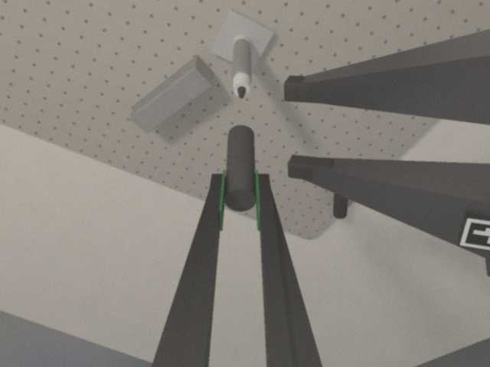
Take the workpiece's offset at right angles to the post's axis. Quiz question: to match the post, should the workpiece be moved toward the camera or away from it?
Toward it

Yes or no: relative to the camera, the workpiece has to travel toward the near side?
Yes
